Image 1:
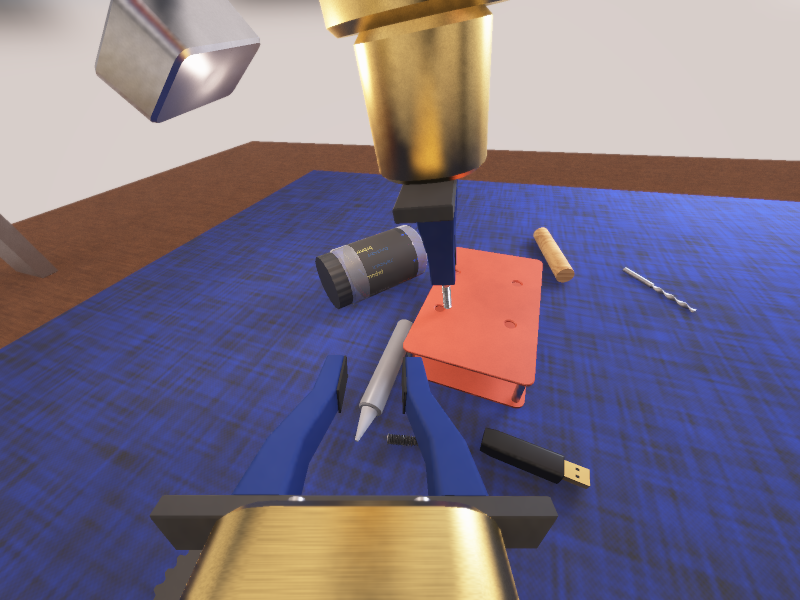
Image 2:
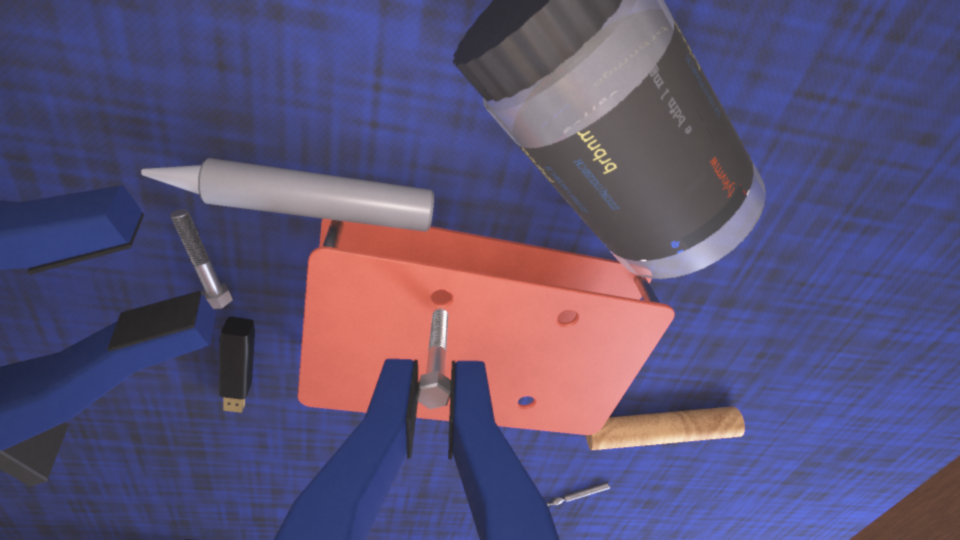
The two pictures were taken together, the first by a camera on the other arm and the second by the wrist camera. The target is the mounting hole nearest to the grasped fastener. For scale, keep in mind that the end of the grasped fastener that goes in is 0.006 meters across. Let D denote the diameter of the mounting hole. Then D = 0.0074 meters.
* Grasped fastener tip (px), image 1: (447, 306)
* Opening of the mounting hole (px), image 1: (439, 307)
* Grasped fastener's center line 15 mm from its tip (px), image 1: (446, 291)
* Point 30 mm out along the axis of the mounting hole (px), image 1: (441, 274)
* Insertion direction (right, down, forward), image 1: [0.04, 0.75, 0.66]
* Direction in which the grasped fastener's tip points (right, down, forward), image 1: [0.16, 0.71, 0.68]
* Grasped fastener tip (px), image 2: (440, 315)
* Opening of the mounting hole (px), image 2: (441, 298)
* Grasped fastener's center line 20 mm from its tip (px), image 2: (437, 350)
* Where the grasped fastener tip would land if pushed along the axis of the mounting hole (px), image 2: (440, 310)
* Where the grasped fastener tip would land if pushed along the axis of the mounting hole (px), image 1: (447, 308)
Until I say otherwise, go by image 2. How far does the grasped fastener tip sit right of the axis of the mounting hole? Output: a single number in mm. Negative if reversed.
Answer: -0.4
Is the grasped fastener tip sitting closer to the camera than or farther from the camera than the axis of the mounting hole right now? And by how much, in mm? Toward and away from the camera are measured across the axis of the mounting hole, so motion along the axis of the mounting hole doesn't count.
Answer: 5.6 mm farther
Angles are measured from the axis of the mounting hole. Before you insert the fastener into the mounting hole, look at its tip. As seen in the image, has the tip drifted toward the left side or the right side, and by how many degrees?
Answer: The right side, 3 degrees
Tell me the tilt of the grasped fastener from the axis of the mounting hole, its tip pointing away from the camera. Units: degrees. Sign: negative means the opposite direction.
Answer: +6
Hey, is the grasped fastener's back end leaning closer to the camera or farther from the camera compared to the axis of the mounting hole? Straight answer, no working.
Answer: Closer
